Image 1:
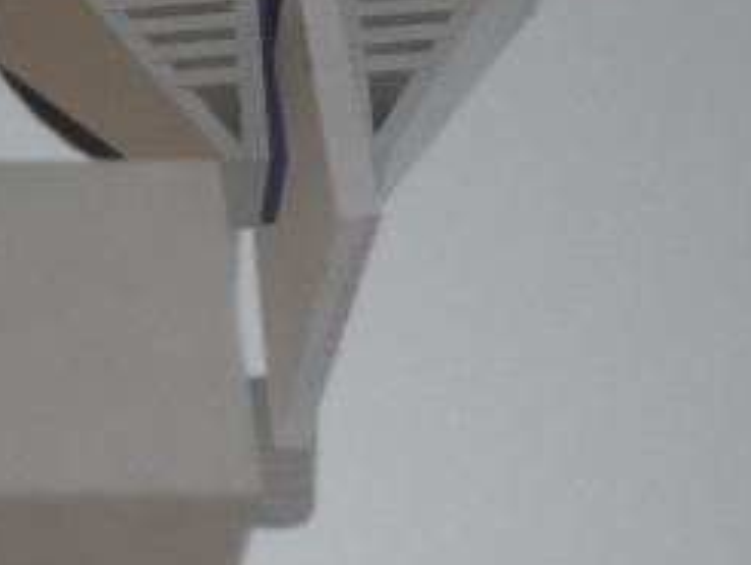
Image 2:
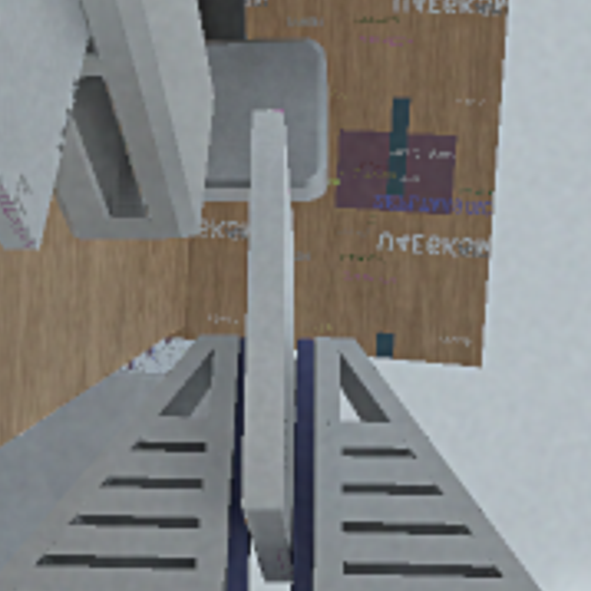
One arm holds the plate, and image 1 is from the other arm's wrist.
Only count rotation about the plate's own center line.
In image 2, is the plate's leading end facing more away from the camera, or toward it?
Away
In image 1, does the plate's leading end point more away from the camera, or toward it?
Toward
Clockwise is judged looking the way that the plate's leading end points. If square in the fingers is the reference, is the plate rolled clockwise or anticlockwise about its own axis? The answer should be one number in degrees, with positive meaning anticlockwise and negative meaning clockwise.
4
